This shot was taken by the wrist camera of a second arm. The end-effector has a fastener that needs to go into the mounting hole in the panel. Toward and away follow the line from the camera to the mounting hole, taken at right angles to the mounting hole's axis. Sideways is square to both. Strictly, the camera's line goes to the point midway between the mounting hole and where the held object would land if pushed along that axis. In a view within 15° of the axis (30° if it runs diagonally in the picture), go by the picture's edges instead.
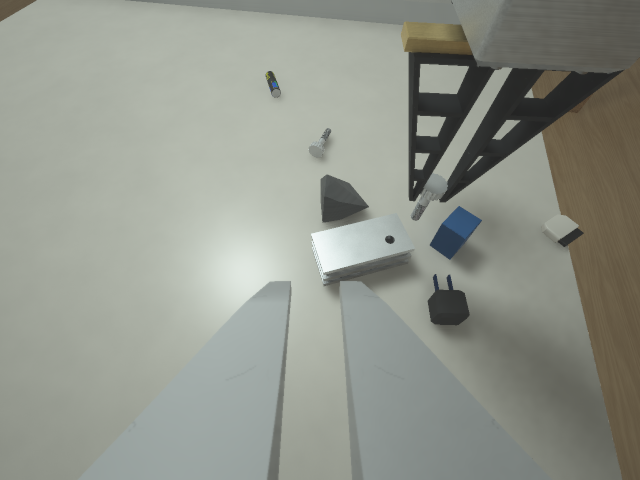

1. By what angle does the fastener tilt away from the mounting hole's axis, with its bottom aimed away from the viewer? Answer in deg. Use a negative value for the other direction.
1

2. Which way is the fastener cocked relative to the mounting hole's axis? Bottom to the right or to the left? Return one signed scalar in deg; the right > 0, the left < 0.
-4

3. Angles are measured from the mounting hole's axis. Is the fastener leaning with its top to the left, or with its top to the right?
Top to the right

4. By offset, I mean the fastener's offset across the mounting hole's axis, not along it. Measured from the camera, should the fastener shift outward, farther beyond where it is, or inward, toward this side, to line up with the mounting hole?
Inward

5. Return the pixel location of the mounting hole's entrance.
(389, 239)

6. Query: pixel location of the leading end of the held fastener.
(414, 217)

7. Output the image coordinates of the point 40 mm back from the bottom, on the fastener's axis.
(432, 186)

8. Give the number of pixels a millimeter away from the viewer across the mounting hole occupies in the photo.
0.9

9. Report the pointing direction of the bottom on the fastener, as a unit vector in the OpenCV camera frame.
[-0.04, 0.48, 0.88]

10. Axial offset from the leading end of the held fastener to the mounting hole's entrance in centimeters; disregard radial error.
3.37 cm

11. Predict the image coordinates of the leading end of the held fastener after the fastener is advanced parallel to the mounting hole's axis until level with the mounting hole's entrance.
(405, 238)

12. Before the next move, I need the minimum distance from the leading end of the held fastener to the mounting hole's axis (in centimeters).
1.51 cm
